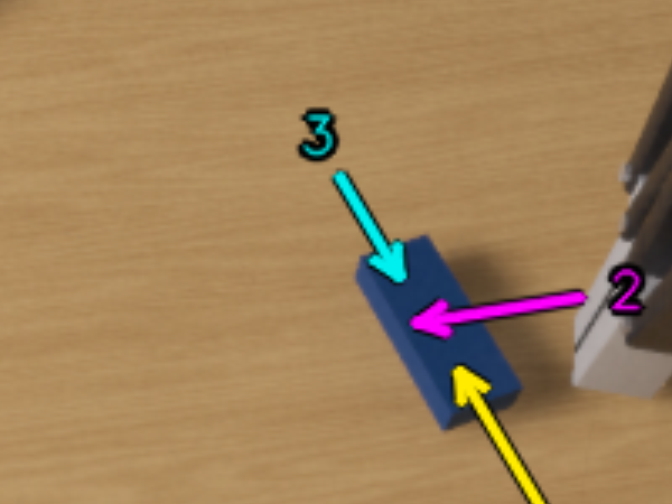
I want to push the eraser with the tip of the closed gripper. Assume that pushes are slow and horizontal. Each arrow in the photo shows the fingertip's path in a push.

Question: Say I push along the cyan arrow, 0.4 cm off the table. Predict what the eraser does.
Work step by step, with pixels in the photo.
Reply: The push goes from (340, 176) to (399, 276).
In the photo, it goes mostly down.
The center of mass is at (434, 330).
The push's line passes through the center of mass.
Pushing down, through the center of mass, slides it with almost no turn.
Answer: It slides along with almost no turn.
